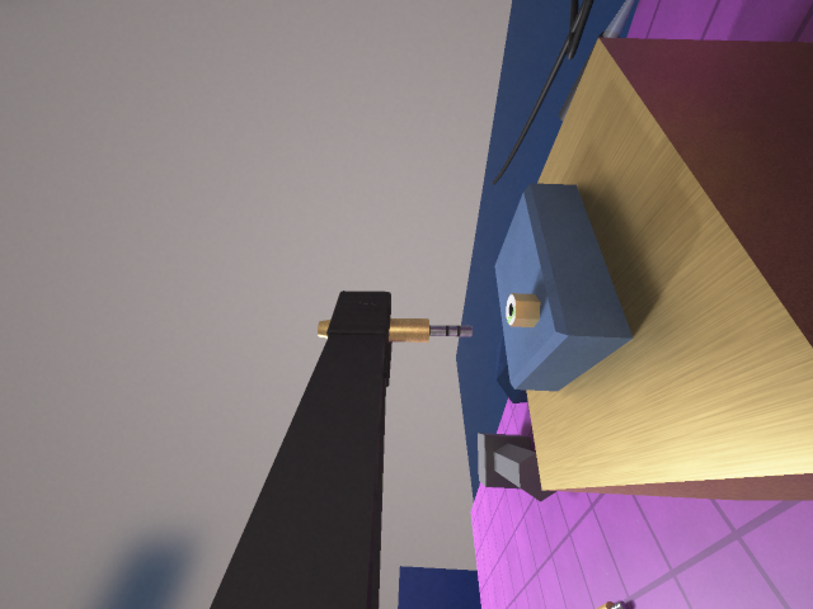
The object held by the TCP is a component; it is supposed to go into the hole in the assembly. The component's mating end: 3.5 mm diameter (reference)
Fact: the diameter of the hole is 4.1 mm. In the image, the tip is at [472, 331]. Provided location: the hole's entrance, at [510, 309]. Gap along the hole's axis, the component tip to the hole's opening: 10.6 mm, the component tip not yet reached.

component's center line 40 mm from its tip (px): [346, 329]
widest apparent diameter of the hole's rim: 13 px
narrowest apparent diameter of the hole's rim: 4 px
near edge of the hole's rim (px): [513, 309]
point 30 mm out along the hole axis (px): [412, 305]
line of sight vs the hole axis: 72.7 deg
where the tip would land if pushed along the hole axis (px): [506, 332]
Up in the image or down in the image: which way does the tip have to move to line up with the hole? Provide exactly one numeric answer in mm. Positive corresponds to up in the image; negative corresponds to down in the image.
7
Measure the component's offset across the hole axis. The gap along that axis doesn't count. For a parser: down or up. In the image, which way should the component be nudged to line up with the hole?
up
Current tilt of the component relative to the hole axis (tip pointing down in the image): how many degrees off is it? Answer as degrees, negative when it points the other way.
-1.4
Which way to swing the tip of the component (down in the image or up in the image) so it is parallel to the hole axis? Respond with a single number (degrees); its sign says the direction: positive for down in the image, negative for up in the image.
1.4
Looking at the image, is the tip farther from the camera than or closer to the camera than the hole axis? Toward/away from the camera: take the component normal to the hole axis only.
farther
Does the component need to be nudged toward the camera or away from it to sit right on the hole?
Toward it
